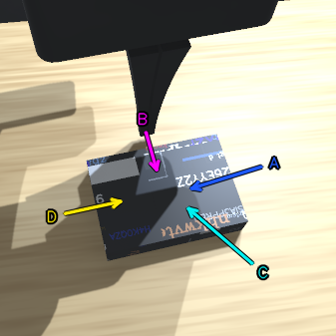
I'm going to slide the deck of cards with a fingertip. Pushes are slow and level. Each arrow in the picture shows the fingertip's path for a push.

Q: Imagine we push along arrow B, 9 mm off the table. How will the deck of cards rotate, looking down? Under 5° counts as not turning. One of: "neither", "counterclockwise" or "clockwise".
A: neither
